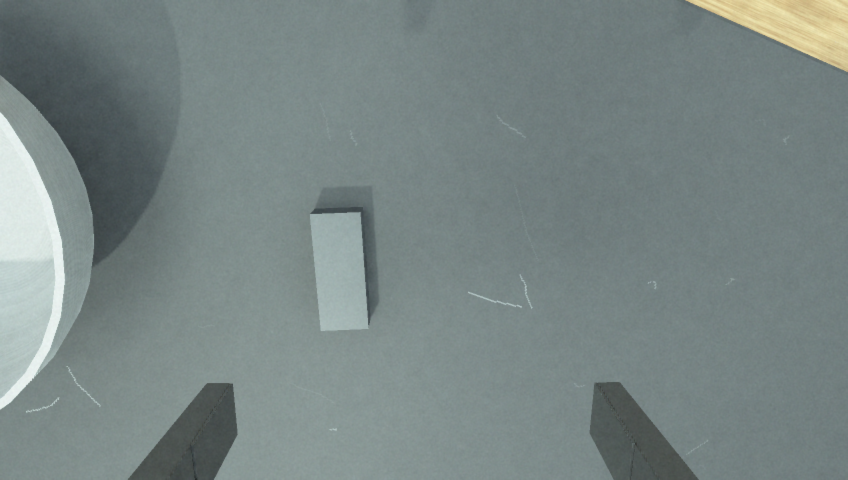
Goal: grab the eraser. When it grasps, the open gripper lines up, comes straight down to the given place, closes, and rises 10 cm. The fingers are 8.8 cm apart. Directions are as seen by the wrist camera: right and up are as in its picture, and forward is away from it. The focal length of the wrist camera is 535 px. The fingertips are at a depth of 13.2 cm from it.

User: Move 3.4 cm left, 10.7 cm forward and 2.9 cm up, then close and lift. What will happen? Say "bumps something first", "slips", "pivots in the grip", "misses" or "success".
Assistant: success

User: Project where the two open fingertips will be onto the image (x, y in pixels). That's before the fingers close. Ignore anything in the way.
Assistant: [244, 268] and [441, 268]
